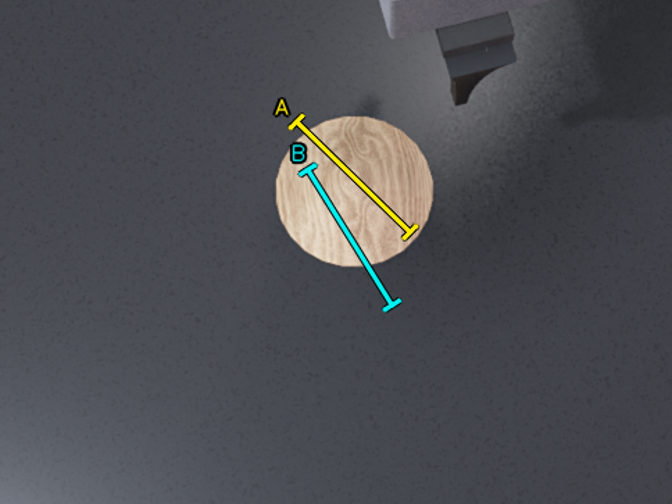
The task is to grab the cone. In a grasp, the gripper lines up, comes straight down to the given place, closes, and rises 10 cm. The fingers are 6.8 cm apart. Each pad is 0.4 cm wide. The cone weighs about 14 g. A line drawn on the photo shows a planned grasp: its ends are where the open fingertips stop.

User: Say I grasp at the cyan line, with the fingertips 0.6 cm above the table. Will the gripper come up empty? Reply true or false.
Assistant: true
